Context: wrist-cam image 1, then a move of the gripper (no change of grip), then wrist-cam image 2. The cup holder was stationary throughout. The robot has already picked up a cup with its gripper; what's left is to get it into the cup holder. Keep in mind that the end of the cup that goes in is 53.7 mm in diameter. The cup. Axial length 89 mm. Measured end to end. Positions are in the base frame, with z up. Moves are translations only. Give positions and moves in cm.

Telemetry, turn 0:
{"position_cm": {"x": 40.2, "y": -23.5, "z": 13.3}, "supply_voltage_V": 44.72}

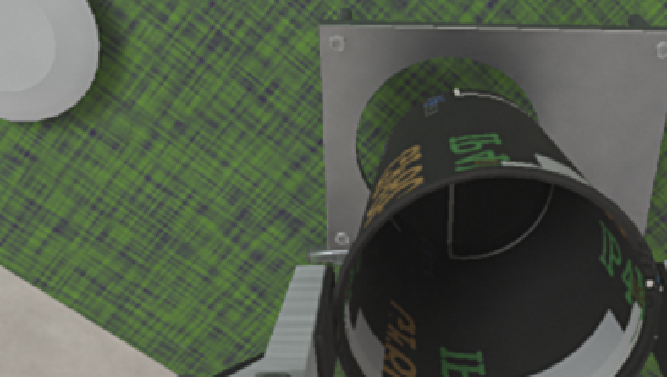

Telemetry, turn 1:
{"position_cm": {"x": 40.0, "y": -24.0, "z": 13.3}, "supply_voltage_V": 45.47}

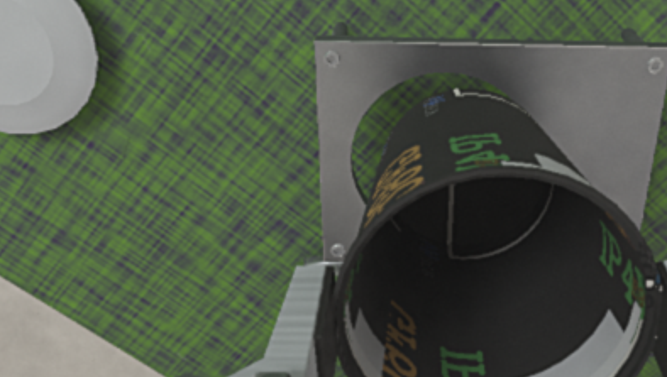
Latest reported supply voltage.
45.47 V

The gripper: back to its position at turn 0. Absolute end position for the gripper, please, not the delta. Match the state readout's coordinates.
{"x": 40.2, "y": -23.5, "z": 13.3}

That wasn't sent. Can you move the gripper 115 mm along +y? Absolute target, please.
{"x": 40.0, "y": -12.5, "z": 13.3}
